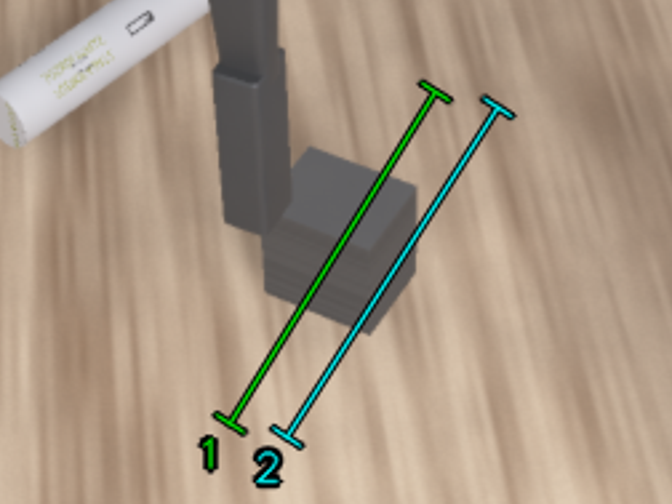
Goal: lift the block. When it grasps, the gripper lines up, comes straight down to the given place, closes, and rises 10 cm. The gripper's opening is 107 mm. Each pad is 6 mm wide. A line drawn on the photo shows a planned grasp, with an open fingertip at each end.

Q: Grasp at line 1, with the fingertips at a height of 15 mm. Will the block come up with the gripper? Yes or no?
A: Yes
